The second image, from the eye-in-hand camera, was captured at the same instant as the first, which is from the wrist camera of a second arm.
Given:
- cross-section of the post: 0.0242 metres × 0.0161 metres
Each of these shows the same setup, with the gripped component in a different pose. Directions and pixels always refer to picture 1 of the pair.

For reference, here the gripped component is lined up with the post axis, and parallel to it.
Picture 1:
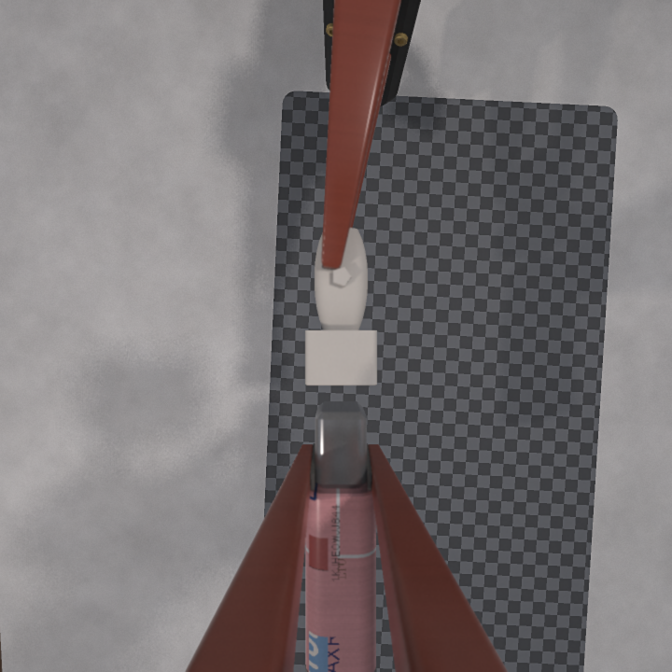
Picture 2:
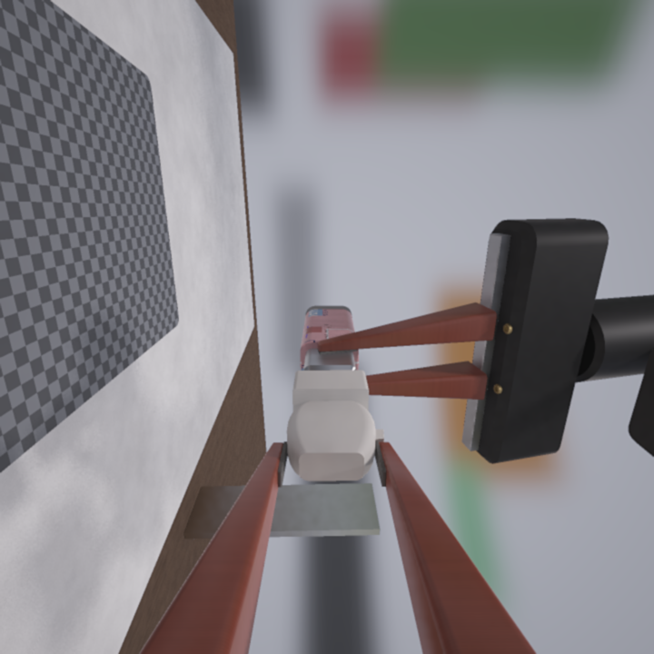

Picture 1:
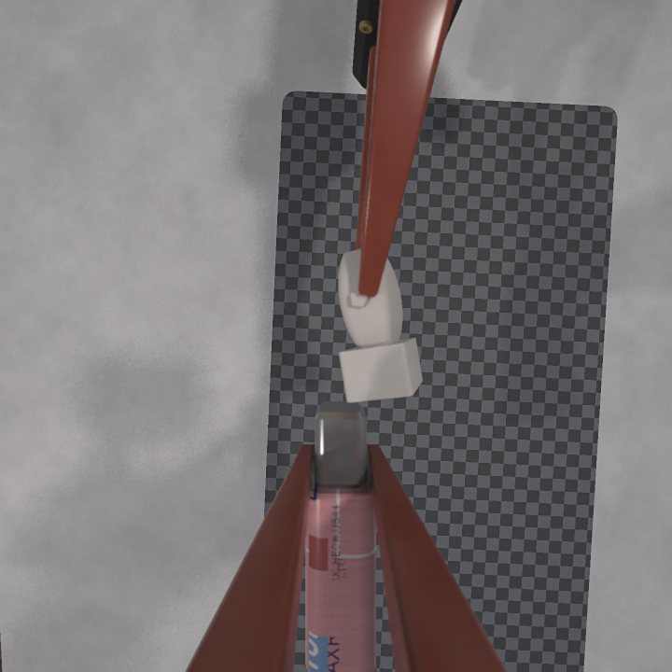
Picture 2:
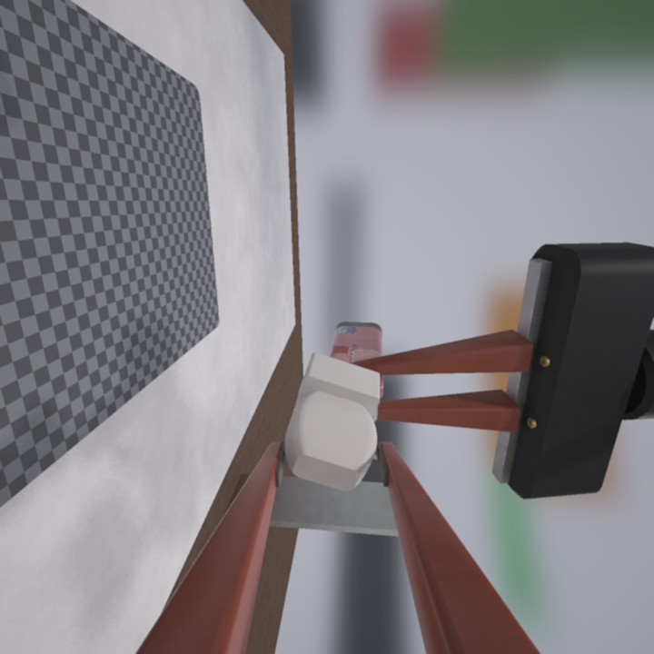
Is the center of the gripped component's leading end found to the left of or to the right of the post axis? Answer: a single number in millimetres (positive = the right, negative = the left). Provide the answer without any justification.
15.9
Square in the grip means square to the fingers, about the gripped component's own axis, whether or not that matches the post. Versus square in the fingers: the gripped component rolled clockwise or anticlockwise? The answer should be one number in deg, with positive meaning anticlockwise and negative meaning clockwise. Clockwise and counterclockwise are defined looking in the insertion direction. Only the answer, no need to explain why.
-17
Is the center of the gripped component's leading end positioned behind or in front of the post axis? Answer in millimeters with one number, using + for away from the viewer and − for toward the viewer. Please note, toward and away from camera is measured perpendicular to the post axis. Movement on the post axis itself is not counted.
6.0
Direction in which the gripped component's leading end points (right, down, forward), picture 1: [0.16, 0.99, 0.00]
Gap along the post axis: 4.3 mm

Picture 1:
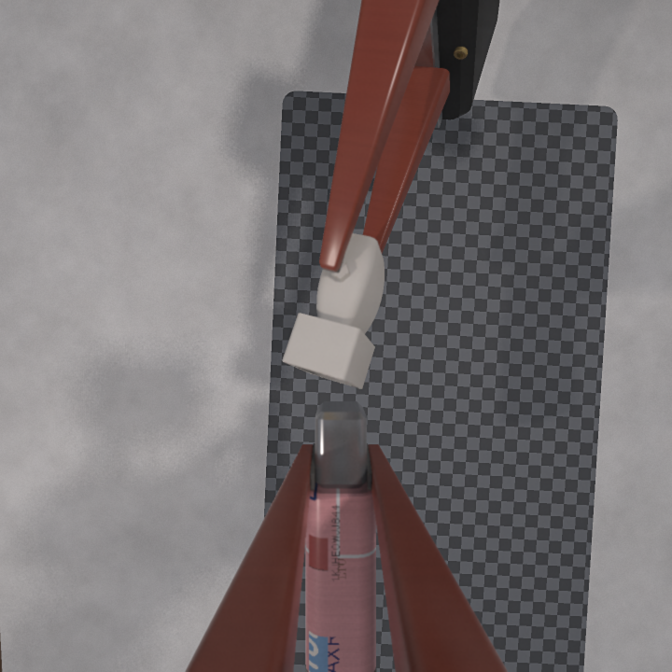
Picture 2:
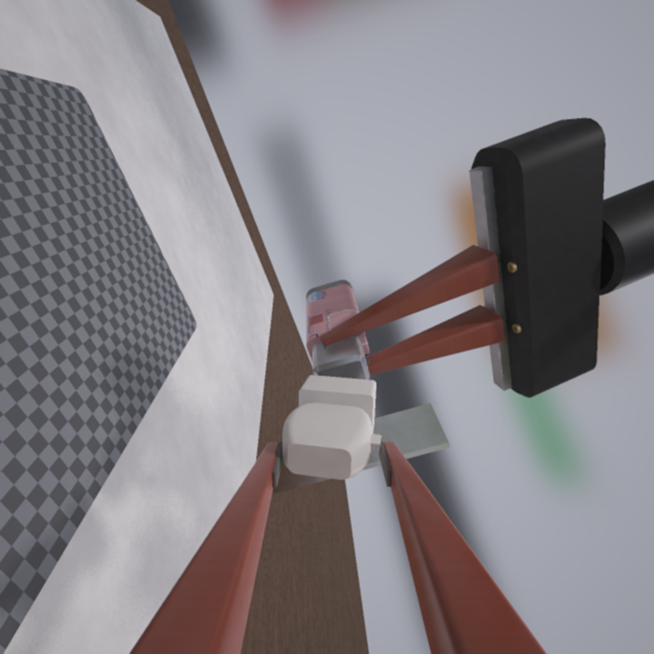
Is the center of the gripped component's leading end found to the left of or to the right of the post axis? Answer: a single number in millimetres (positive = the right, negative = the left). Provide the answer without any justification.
-5.4
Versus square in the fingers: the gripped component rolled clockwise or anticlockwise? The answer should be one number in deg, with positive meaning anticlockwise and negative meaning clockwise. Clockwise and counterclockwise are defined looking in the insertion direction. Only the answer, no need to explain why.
-1
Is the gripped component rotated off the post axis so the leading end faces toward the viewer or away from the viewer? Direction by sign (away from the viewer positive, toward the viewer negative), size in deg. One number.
-9
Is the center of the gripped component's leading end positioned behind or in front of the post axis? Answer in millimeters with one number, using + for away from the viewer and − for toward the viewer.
2.7
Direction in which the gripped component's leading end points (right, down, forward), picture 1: [-0.30, 0.94, -0.14]
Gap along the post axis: 9.6 mm
